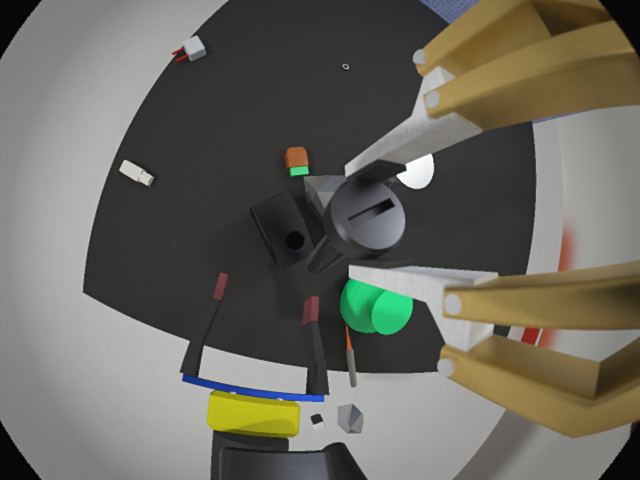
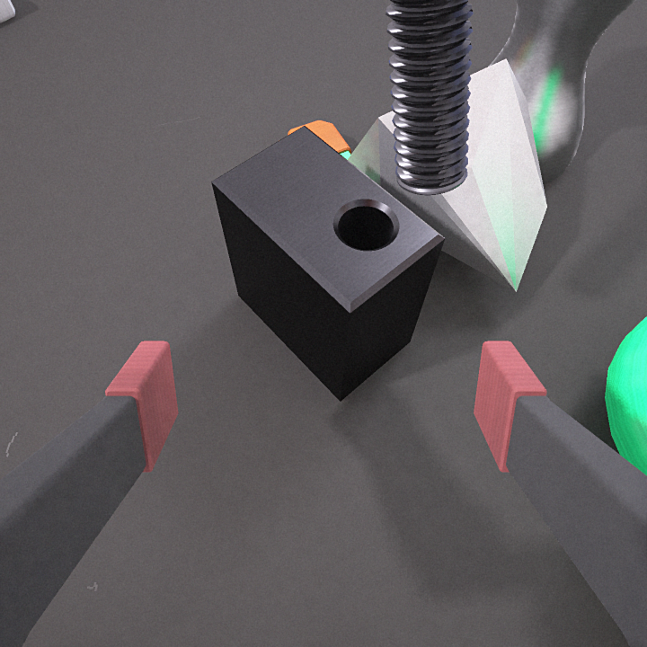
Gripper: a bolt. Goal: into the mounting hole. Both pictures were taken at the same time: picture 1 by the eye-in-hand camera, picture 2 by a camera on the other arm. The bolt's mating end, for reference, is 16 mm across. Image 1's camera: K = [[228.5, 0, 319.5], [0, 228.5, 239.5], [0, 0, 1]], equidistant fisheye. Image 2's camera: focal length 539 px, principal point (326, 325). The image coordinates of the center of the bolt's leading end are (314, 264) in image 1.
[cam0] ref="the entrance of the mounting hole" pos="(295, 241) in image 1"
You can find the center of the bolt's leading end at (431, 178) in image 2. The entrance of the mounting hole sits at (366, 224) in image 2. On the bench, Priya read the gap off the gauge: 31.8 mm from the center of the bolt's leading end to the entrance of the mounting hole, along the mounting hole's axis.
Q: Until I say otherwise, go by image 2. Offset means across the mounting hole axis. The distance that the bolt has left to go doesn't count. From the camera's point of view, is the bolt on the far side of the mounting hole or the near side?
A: The near side
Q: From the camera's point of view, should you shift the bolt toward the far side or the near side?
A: The far side
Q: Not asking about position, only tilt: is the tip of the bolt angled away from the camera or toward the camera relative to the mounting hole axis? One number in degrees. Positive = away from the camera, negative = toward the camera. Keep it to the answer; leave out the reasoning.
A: -16
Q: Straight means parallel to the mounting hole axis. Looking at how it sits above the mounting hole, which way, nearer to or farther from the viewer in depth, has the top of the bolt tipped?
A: Away from the viewer
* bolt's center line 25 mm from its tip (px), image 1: (322, 257)
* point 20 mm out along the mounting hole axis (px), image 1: (301, 242)
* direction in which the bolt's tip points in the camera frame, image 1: [-0.23, 0.29, 0.93]
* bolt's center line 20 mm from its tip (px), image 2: (429, 87)
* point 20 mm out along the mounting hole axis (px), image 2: (372, 173)
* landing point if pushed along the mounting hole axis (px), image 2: (409, 261)
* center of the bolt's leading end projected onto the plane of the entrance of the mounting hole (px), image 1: (304, 258)
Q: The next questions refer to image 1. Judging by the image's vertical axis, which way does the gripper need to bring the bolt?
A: Up
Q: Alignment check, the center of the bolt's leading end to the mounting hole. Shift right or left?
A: left
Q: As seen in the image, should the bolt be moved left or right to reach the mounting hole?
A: Left
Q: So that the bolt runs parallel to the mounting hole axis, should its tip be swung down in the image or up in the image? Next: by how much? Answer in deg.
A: 20° up
